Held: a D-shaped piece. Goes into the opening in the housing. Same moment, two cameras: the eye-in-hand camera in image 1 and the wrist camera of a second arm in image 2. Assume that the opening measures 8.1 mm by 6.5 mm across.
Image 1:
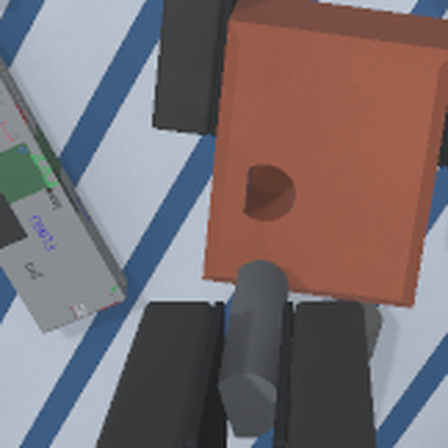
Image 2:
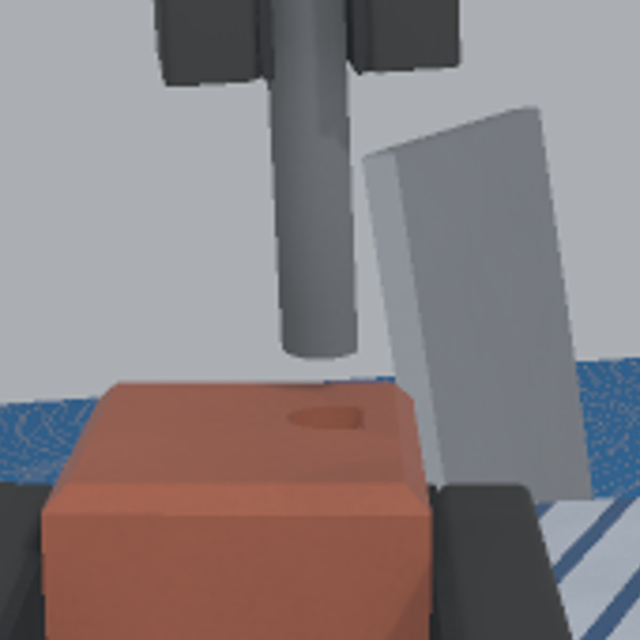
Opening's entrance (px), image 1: (264, 193)
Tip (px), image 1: (260, 287)
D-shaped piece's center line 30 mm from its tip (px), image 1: (249, 371)
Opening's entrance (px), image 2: (334, 417)
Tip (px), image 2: (323, 344)
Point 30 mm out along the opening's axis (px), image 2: (334, 59)
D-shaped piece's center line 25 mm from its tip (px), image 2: (310, 71)
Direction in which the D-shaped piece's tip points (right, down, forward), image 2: [0.04, 0.94, 0.34]
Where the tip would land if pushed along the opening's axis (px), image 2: (323, 385)
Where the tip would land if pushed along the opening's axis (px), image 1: (263, 274)

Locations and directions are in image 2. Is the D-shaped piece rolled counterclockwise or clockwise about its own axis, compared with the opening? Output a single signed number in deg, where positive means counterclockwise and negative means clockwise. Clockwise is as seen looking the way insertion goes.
23

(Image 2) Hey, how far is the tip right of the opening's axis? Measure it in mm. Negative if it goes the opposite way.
-1

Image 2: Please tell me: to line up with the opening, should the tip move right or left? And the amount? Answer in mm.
Right, 1 mm

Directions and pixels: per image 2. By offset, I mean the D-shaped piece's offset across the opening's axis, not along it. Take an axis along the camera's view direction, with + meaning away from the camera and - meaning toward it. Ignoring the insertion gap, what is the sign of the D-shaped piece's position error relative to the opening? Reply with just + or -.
+

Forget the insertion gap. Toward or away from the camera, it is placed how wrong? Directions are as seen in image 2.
Too far away from the camera

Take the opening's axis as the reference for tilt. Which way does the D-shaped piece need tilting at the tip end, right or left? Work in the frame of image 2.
Left

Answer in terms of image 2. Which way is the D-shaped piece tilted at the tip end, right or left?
Right

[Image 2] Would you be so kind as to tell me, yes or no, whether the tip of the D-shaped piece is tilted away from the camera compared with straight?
Yes
